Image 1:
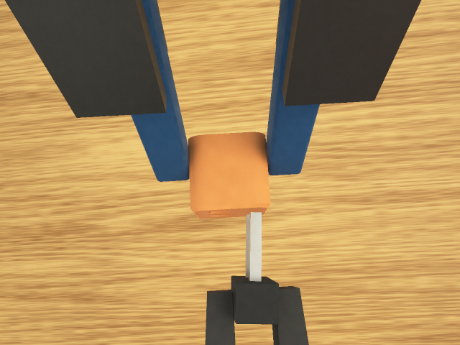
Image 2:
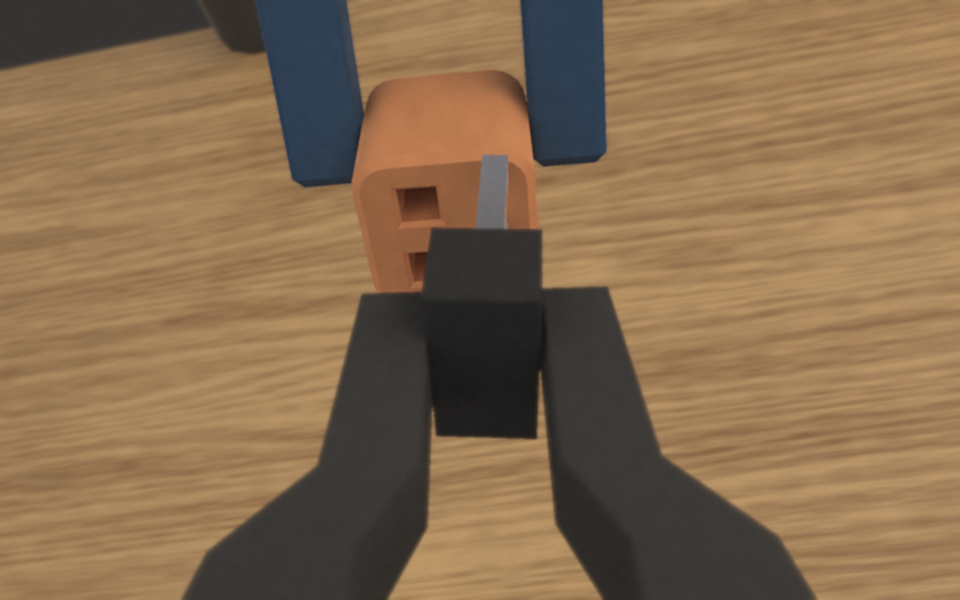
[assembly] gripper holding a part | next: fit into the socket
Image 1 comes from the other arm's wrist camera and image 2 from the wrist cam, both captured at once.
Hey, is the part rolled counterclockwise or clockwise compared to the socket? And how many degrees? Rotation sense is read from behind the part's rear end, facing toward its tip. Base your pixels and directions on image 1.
Clockwise, 4 deg

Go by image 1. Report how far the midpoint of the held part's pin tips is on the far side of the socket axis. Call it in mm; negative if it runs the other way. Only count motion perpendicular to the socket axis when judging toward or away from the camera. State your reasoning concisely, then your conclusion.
Image 1: tip at [253, 213], socket at [219, 214]
Image 2: tip at [496, 199], socket at [424, 239]
Let g be the gap along the axis, d the offset away from image 1's camera, and s the offset to the right in image 1
s ≈ 11.7 mm
In image 1 it looks 0.6 mm out along the axis: 0.99 g + 0.11 d = 0.6
In image 2 it looks -6.5 mm out along the axis: 0.61 g + 0.78 d - 0.16 s = -6.5
Solving: g = 1.4 mm, d = -7.0 mm
Answer: -7.0

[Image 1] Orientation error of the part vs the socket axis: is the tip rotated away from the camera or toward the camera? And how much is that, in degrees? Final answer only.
Toward, 2 deg

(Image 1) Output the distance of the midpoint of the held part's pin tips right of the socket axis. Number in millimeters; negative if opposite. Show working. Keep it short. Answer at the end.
Tip at [253, 213], socket at [219, 214]
Gap along the axis ≈ 1.4 mm
Pushed straight in, it lands at [253, 209]
Its miss has a component of 33.4 px right
Scale that way ≈ 2.85 px/mm
Offset = 33.4 / 2.85 = 11.7 mm
Answer: 11.7

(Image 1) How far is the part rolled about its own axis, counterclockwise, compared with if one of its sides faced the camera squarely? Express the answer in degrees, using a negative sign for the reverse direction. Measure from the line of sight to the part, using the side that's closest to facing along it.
-7
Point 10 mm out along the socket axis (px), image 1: [221, 242]
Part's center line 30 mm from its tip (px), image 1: [252, 304]
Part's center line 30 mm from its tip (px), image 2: [485, 351]
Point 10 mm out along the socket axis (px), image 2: [421, 281]
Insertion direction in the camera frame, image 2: [-0.01, -0.66, 0.75]
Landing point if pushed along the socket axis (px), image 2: [495, 194]
